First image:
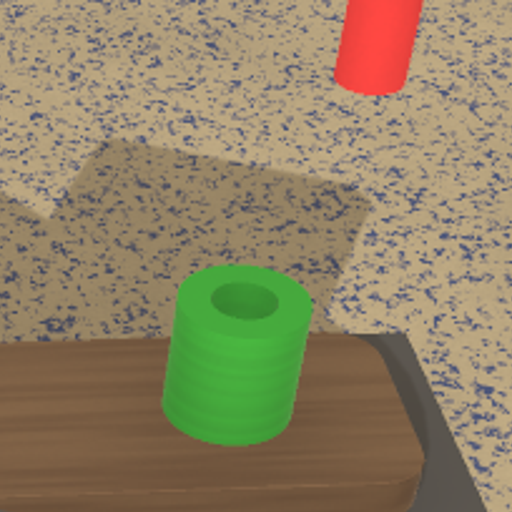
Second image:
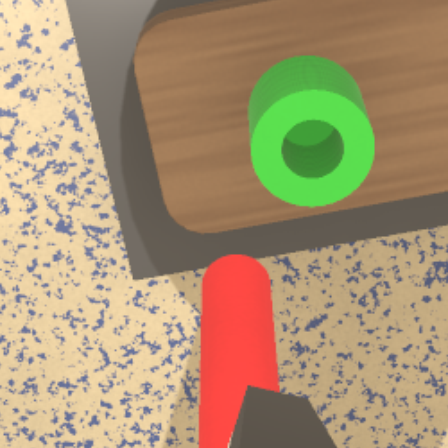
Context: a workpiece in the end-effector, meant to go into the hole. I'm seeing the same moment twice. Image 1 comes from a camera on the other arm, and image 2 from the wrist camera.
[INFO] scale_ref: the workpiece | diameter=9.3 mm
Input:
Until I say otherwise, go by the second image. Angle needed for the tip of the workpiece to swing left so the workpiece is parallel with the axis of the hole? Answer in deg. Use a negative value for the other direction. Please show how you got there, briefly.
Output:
Tip at [236, 285]
20 mm back along its center line: [238, 357]
If it were straight, that would be at [238, 357]
The difference has a component of 0.1 px left
At about 8.24 px/mm, that's 0.1 / 8.24 = 0.0 mm
Its tail end leans asin(0.0 / 20) = 0° that way
Final answer: 0
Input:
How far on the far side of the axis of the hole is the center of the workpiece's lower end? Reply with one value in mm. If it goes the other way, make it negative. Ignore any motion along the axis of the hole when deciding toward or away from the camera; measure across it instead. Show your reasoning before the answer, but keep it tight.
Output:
The second image: tip at [236, 285], hole at [312, 149]
The first image: tip at [369, 78], hole at [244, 300]
Let g be the gap along the axis, d the offset away from the second image's camera, and s the offset to the right in the second image
s ≈ -12.8 mm
In the second image it looks 16.0 mm out along the axis: 0.35 g + 0.93 d + 0.08 s = 16.0
In the first image it looks 30.2 mm out along the axis: 0.85 g + 0.52 d - 0.11 s = 30.2
Solving: g = 29.5 mm, d = 7.2 mm
Final answer: +7.2
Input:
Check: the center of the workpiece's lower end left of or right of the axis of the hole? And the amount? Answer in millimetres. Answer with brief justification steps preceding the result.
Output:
Tip at [236, 285], hole at [312, 149]
Gap along the axis ≈ 29.5 mm
Pushed straight in, it lands at [233, 202]
Its miss has a component of 84.4 px left
Scale that way ≈ 6.57 px/mm
Offset = 84.4 / 6.57 = 12.8 mm
Final answer: Left, 12.8 mm
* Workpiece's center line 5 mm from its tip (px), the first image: [376, 42]
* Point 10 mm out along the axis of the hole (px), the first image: [255, 237]
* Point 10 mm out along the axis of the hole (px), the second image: [317, 173]
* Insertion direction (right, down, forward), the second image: [0.00, -0.41, 0.91]
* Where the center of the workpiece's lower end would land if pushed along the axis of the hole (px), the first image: [329, 273]
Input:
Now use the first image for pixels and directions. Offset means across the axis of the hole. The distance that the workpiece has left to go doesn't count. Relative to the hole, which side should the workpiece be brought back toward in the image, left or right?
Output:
Left
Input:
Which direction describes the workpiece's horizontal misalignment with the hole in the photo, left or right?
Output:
Right
